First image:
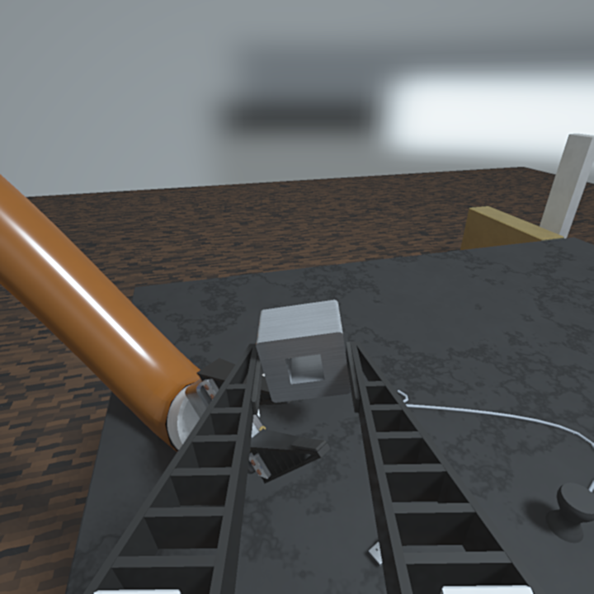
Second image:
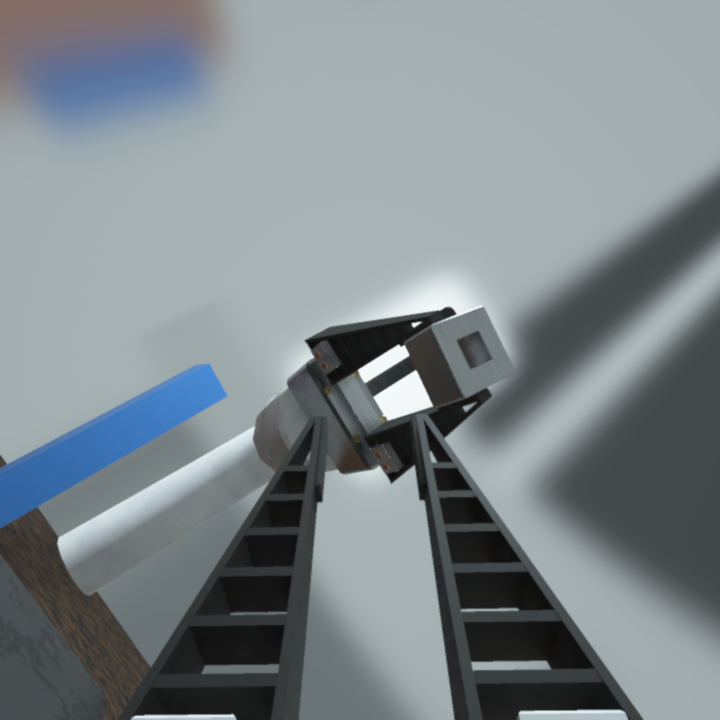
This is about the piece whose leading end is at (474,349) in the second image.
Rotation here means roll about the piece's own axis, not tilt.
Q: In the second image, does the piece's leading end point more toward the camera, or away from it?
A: Toward

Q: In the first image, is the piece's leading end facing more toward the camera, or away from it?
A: Away

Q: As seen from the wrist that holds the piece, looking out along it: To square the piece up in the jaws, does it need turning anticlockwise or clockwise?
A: Clockwise
